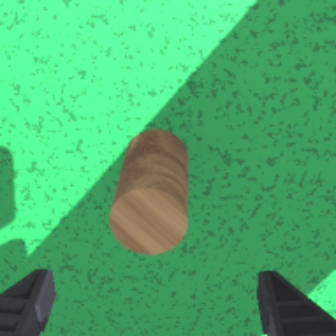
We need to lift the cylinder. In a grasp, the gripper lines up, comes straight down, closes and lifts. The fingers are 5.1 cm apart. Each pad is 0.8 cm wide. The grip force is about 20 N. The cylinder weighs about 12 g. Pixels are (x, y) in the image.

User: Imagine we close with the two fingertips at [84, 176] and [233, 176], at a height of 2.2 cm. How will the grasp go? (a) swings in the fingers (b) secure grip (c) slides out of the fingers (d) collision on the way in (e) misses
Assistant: b
